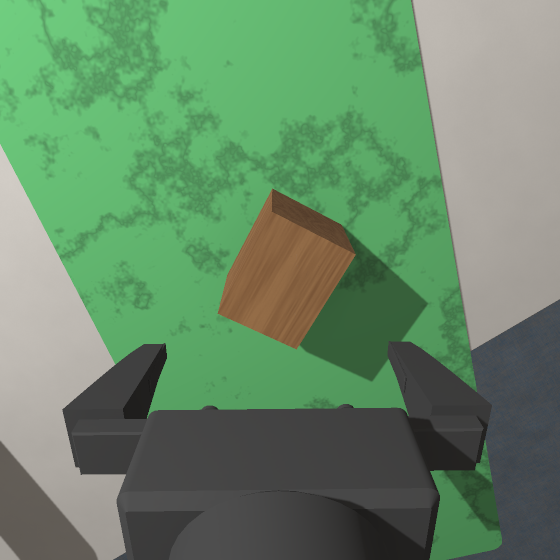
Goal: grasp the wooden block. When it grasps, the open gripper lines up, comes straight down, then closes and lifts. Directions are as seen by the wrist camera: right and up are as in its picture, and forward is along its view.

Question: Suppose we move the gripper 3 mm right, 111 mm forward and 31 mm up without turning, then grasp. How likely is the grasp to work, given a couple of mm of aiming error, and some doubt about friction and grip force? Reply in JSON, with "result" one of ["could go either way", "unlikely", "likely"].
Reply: {"result": "likely"}

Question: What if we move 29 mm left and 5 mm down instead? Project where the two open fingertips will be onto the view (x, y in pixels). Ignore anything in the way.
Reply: (86, 363) and (308, 361)

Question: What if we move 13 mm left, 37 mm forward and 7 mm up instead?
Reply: (157, 322) and (339, 321)

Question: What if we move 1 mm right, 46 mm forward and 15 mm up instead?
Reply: (192, 302) and (366, 301)

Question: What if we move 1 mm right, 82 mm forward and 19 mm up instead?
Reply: (205, 292) and (354, 291)

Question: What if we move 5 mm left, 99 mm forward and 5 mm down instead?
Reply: (200, 332) and (339, 331)

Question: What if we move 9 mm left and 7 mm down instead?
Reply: (142, 369) and (363, 367)

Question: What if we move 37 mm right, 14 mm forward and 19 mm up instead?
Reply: (270, 295) and (473, 293)

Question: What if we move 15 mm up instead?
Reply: (166, 309) and (387, 307)
